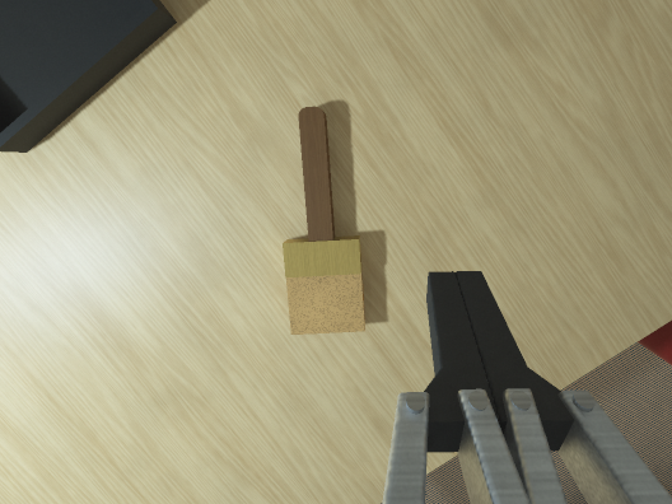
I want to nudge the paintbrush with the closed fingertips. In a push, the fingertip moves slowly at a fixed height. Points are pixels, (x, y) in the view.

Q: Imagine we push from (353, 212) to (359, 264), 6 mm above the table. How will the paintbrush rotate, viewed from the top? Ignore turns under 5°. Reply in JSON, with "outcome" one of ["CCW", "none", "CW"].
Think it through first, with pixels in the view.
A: In the view, it goes mostly down.
The center of mass is at (322, 247).
The push's line passes right of the center of mass.
Pushing down, right of the center of mass, turns it clockwise.
Answer: {"outcome": "CW"}
